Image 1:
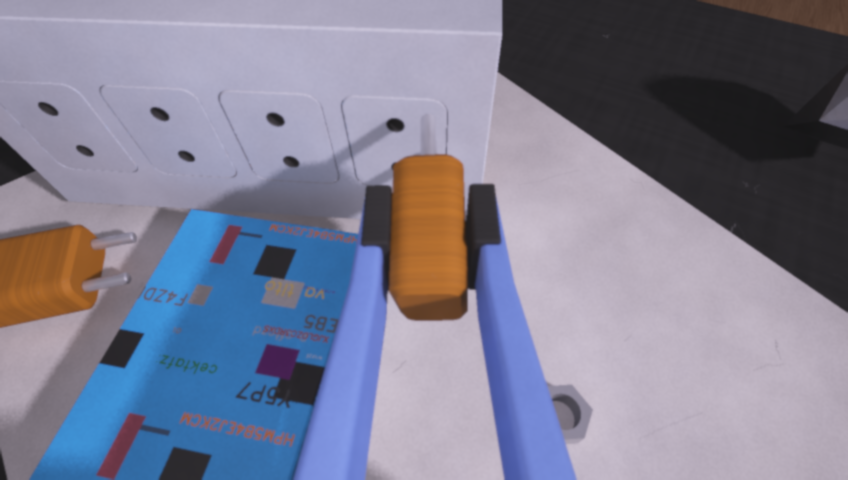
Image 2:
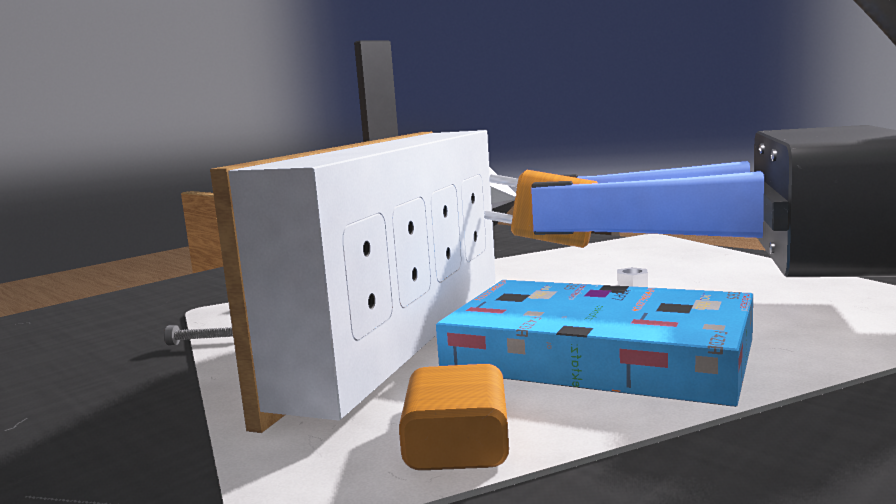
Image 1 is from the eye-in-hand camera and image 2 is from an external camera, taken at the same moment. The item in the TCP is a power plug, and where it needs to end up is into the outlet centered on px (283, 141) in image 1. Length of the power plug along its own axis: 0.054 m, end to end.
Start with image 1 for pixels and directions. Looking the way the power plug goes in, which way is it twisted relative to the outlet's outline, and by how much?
Counterclockwise, 3°
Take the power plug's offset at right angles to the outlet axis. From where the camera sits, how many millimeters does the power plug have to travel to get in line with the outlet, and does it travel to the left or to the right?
44.3 mm, to the left
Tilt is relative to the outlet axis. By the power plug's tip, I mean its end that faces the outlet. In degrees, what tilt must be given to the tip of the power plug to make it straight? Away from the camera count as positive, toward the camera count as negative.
+10°
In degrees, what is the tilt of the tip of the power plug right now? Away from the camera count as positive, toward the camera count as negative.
-10°
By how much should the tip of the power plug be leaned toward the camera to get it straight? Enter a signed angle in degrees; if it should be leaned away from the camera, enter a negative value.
-10°
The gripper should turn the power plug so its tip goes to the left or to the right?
So the tip goes to the right.
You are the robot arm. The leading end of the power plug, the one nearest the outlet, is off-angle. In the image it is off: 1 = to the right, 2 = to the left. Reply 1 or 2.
2
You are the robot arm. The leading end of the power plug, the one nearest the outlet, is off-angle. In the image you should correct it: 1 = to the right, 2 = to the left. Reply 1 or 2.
1
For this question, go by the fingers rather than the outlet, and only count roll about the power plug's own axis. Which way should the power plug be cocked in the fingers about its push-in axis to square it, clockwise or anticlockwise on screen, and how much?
clockwise, 4°
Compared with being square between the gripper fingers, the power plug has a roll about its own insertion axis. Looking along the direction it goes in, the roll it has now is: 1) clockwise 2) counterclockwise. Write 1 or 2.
2
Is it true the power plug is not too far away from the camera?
Yes
